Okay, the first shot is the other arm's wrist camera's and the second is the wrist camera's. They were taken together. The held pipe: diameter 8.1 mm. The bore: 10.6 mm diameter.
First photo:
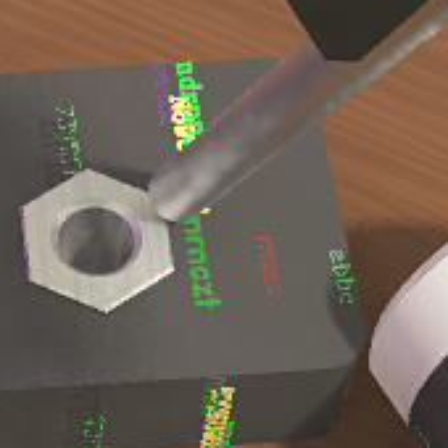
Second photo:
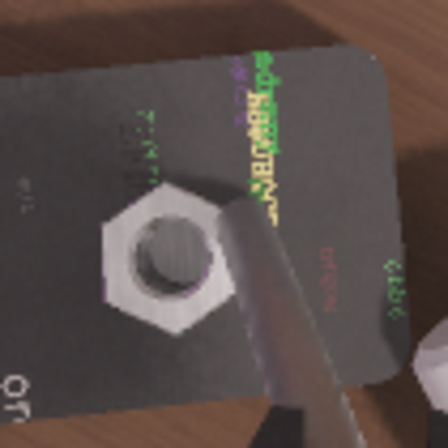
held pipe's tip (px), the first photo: (177, 192)
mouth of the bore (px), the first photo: (96, 236)
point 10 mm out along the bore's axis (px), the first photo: (100, 197)
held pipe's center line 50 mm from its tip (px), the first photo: (310, 83)
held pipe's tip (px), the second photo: (243, 224)
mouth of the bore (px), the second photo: (169, 258)
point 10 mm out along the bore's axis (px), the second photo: (160, 264)
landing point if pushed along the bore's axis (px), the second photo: (245, 223)
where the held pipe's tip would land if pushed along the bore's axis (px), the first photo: (175, 206)
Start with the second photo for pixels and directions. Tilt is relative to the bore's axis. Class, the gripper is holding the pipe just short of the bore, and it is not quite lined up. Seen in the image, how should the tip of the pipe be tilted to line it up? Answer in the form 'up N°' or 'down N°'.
down 17.0°
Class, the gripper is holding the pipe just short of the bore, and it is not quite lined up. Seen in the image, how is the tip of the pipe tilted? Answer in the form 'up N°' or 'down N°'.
up 17.0°
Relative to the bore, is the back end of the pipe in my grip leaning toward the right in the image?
Yes
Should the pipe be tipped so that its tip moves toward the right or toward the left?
Its tip should move toward the right.
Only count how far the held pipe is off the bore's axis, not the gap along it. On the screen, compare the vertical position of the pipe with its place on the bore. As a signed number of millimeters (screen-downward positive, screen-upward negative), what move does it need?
+5.1 mm
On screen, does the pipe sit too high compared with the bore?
Yes
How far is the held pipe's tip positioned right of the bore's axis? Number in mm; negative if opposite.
+10.9
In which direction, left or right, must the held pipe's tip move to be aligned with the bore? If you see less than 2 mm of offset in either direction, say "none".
left
